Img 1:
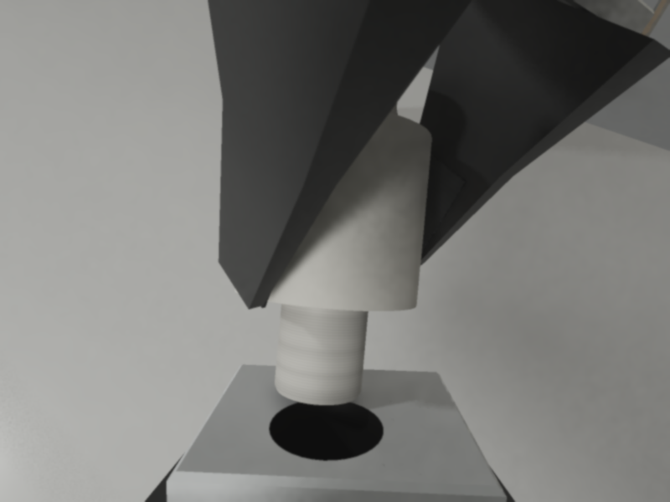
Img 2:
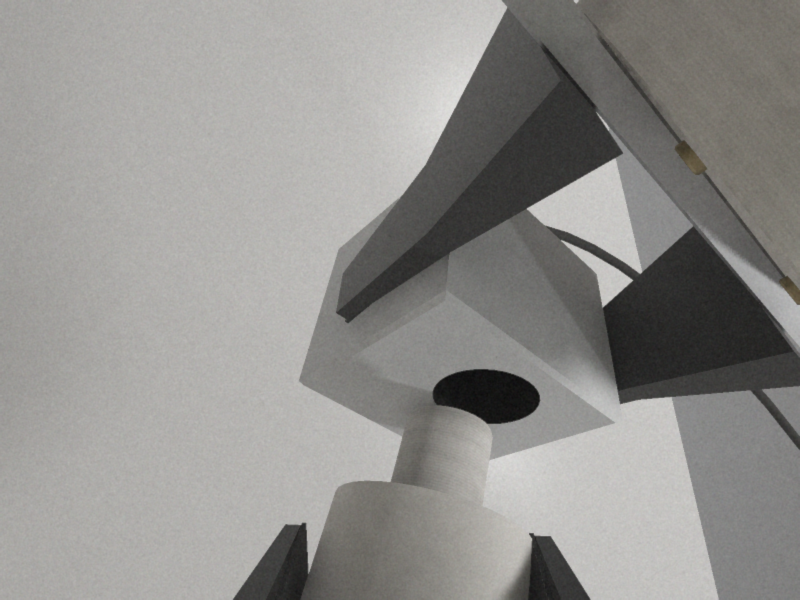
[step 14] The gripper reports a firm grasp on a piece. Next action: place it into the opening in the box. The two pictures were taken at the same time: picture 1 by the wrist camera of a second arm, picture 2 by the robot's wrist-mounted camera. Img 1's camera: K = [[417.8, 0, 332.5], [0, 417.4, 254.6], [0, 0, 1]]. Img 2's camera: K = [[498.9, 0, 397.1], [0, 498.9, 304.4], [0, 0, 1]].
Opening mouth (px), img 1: (326, 425)
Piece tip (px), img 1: (317, 389)
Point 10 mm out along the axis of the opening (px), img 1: (327, 375)
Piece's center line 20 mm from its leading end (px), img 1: (325, 297)
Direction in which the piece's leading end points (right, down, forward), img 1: [-0.09, 1.00, 0.01]
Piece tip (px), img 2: (449, 425)
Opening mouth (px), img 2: (485, 398)
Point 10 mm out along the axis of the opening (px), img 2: (484, 444)
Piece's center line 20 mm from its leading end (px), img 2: (430, 519)
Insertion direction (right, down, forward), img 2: [0.13, -0.75, 0.64]
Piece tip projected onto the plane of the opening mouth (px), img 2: (450, 420)
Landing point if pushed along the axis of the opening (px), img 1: (317, 395)
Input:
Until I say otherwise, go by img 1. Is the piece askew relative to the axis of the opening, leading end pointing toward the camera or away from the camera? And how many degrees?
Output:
7 degrees toward
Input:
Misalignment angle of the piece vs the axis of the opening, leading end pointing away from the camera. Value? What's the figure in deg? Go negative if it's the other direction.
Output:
-7
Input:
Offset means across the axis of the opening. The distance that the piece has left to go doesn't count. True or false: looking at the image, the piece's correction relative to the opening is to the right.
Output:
True
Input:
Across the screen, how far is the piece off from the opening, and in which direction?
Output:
2 mm to the left
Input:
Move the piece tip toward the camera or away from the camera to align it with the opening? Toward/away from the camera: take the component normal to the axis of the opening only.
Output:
Toward
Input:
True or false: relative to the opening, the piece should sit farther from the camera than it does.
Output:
False
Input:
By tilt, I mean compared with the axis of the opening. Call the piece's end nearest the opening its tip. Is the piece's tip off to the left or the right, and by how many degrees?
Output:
The left, 3°
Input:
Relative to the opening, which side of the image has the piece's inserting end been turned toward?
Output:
Left
